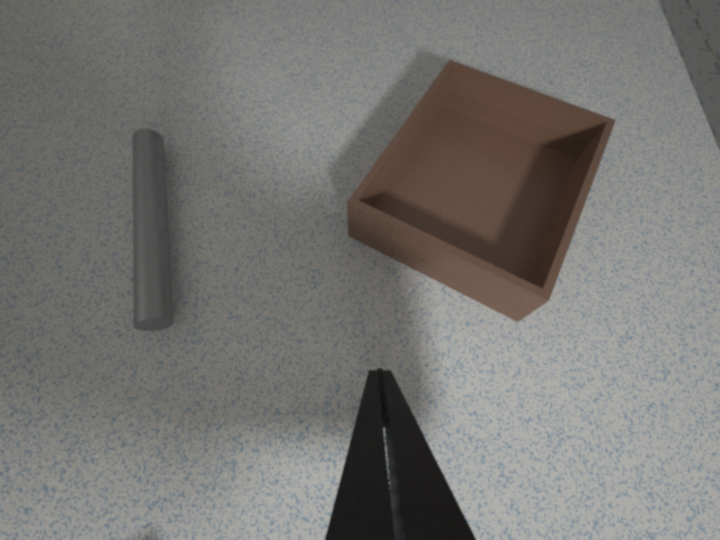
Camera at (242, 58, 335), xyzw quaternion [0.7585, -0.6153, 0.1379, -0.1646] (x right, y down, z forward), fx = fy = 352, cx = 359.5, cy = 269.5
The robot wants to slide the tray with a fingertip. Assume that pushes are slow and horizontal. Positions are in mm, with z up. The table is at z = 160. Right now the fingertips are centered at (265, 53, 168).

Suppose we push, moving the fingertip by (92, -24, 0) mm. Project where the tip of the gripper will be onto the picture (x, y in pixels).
(450, 221)

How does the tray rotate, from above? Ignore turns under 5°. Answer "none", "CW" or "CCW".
none

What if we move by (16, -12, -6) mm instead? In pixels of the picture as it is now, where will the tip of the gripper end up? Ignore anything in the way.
(409, 353)

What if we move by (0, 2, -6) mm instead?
(374, 379)
